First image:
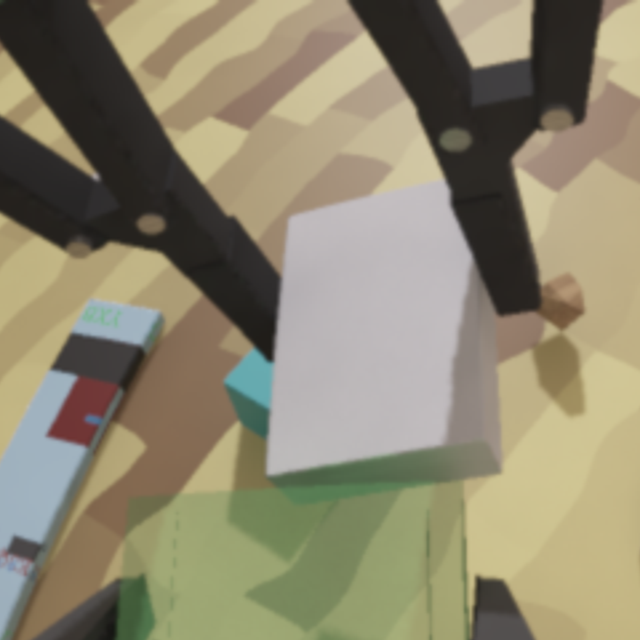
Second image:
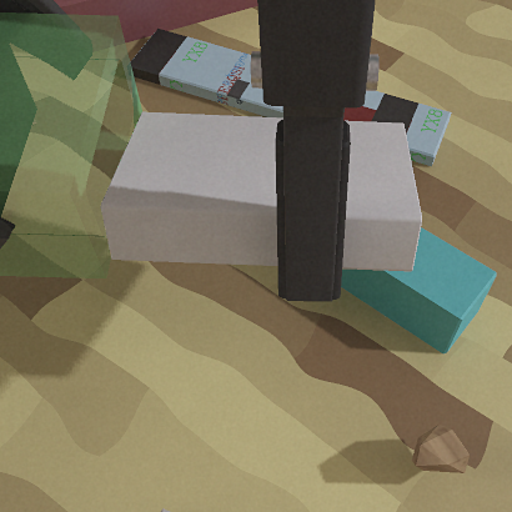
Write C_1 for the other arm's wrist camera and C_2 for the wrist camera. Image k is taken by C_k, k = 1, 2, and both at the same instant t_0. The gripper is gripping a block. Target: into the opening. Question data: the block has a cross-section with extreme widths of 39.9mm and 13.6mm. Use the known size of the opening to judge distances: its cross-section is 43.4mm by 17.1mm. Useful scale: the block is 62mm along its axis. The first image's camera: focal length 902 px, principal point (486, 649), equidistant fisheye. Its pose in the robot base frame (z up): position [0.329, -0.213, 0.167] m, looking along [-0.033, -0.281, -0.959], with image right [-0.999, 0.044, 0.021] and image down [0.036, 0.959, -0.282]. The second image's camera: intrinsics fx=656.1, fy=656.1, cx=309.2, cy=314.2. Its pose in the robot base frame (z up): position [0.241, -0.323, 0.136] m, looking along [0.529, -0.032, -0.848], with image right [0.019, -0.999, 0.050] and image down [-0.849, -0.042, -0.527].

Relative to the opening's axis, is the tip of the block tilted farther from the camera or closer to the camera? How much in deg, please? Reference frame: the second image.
Closer, 0.4°

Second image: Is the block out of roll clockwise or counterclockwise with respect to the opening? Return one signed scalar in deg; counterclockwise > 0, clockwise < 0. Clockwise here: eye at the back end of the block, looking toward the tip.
-15.9

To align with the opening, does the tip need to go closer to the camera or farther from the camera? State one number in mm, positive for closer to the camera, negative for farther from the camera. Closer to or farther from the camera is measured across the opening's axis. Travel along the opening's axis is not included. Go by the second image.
-13

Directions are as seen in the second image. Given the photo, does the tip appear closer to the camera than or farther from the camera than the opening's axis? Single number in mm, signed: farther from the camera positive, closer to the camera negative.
-13

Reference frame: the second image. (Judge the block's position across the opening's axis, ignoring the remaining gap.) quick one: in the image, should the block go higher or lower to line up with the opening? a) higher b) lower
a

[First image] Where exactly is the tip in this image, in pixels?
(383, 474)

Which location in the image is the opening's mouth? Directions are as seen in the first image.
(304, 522)

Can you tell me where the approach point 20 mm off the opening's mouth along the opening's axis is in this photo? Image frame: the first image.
(308, 422)

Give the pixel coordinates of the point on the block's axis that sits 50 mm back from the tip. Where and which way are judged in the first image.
(387, 255)

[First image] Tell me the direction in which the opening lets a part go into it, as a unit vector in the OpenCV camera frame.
[0.04, 0.97, -0.25]

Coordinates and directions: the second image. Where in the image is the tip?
(127, 180)

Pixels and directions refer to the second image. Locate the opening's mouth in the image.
(112, 145)

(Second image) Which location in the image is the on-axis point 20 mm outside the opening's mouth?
(197, 148)

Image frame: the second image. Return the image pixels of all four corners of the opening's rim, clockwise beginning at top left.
(119, 54), (134, 110), (104, 241), (84, 190)

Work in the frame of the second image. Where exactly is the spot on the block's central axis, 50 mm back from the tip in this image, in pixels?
(355, 190)

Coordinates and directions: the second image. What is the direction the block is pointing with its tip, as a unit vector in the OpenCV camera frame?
[-1.00, -0.04, -0.02]

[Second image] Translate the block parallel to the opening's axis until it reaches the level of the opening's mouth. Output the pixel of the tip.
(97, 179)

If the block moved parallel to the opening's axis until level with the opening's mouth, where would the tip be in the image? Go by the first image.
(383, 510)
